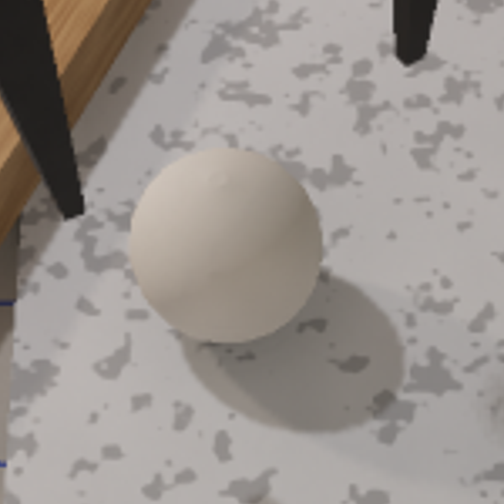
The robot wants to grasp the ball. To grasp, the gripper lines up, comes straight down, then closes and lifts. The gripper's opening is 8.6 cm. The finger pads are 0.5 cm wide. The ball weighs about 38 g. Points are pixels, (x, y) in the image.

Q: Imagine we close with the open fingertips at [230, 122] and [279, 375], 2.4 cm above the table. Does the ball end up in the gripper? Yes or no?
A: Yes
